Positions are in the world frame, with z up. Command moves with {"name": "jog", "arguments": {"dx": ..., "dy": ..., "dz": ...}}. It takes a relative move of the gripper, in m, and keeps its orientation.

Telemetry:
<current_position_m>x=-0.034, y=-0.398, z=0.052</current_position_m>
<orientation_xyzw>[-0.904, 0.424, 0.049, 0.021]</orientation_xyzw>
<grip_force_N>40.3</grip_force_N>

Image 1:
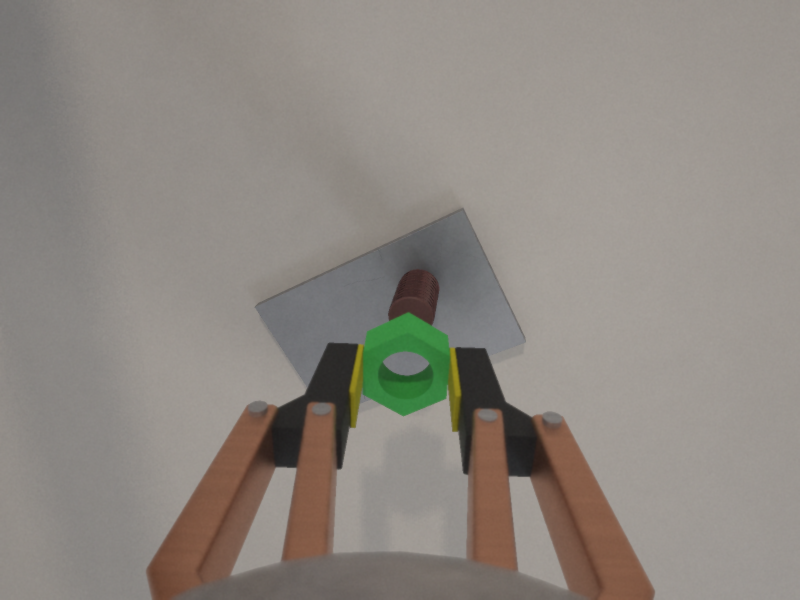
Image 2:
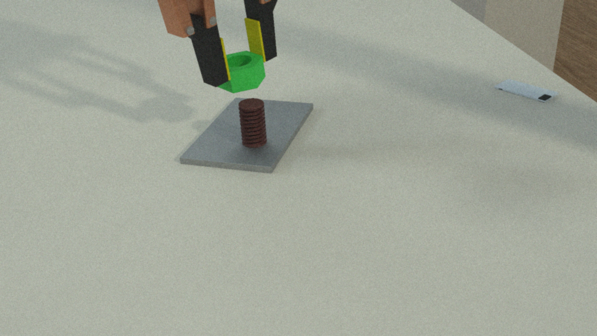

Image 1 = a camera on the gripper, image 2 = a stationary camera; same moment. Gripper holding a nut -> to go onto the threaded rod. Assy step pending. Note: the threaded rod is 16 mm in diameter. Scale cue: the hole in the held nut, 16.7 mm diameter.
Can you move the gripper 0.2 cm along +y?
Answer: {"name": "jog", "arguments": {"dx": 0.000, "dy": 0.002, "dz": 0.000}}
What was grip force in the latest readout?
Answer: 40.3 N
